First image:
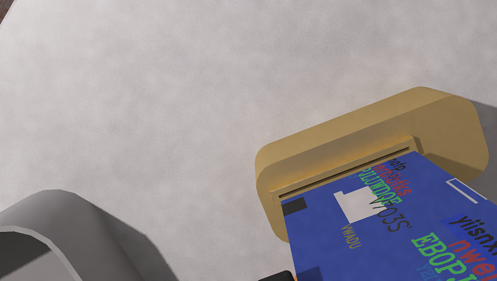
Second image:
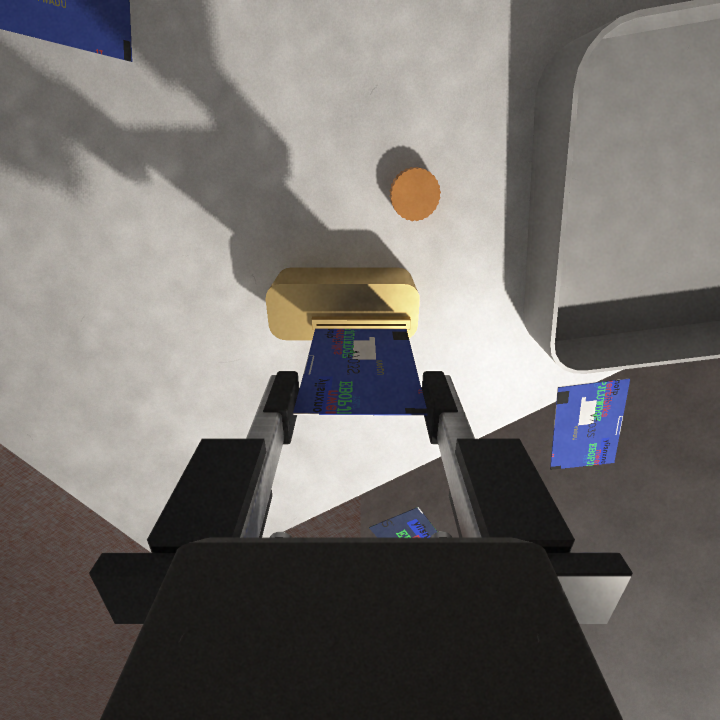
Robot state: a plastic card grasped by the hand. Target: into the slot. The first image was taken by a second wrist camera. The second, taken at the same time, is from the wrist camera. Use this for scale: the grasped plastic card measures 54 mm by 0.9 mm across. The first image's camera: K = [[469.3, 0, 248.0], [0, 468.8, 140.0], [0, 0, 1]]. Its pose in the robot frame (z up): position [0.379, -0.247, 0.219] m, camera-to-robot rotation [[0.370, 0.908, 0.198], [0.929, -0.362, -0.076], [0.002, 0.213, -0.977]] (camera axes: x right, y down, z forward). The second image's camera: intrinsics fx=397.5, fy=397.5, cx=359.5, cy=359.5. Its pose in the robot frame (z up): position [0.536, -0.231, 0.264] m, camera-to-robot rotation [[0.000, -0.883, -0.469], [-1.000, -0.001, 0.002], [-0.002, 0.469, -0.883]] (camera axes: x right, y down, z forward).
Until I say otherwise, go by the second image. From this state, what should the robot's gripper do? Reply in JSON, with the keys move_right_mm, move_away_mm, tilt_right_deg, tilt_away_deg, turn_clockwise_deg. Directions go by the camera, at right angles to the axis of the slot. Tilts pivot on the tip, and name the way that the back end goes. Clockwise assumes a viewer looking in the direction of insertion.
{"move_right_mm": 0.1, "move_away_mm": 0.0, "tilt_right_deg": 0, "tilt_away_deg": 0, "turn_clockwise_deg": 0}
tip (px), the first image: (347, 177)
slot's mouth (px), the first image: (343, 172)
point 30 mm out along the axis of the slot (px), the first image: (361, 198)
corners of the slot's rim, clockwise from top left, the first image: (280, 194), (406, 147), (407, 150), (282, 197)
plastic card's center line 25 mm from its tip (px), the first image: (363, 199)
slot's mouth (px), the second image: (361, 324)
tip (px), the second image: (360, 329)
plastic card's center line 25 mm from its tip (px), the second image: (360, 347)
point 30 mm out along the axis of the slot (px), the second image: (361, 346)
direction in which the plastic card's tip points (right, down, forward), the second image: [0.00, -0.47, 0.88]
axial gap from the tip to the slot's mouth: 6 mm
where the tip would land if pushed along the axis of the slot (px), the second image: (360, 324)
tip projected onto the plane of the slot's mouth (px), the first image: (343, 172)
